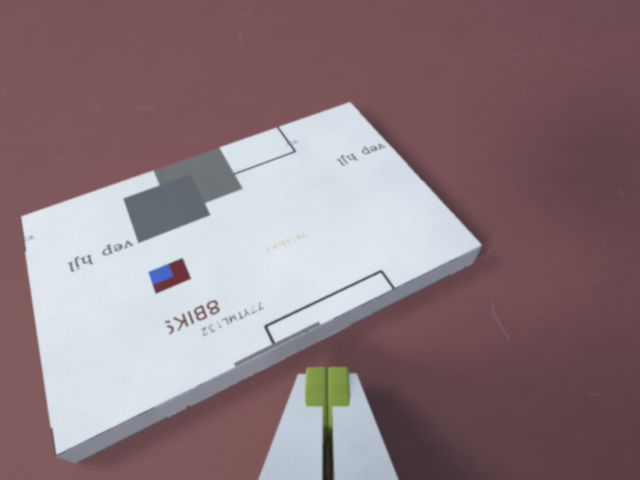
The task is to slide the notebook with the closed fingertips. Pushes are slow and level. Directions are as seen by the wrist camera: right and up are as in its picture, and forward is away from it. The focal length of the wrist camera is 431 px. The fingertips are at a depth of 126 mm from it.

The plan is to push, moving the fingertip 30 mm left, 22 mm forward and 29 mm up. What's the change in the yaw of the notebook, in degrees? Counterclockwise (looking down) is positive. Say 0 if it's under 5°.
-13

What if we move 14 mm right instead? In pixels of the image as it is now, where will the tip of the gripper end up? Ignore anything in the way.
(376, 391)
